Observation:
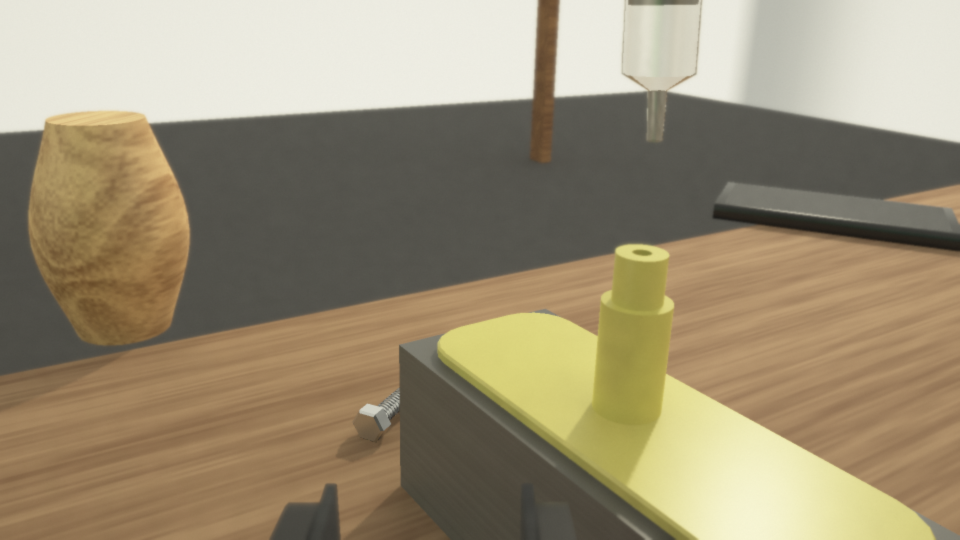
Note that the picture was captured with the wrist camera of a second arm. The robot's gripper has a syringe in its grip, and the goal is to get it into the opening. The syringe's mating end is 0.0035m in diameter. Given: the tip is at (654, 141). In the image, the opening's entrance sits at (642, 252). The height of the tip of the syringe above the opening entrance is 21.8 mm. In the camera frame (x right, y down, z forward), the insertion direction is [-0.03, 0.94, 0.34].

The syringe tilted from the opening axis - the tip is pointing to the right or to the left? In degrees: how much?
Right, 2°
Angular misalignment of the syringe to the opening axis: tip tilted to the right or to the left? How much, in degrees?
Right, 2°
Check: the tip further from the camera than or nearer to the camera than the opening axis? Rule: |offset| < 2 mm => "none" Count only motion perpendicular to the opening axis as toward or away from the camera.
none
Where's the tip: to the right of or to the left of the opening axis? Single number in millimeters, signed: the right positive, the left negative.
0.1
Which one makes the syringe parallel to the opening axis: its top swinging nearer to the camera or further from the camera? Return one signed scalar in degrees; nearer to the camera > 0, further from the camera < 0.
1
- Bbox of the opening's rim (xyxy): [632, 249, 652, 255]
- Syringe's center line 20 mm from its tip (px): (661, 27)
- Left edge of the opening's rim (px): (632, 251)
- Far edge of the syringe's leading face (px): (654, 139)
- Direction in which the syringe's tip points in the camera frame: [0.01, 0.95, 0.33]
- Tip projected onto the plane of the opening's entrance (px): (642, 252)
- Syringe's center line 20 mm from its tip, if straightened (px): (665, 28)
